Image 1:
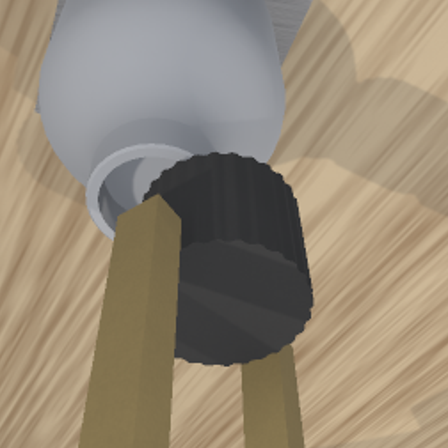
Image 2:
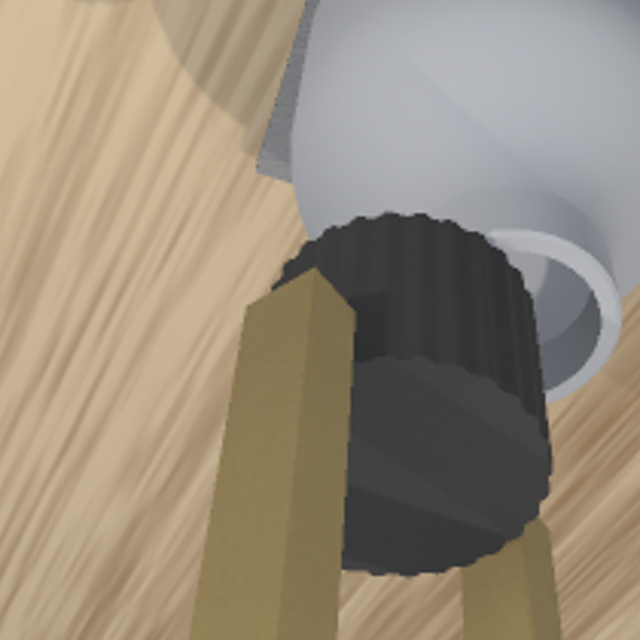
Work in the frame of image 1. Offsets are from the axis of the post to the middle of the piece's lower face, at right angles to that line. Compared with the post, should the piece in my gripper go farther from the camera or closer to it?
It should go closer to the camera.

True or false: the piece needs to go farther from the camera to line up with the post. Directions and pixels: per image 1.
False

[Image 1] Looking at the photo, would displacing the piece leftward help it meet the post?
Yes

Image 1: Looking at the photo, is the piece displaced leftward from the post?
No

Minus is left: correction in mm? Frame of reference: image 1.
-16.5 mm
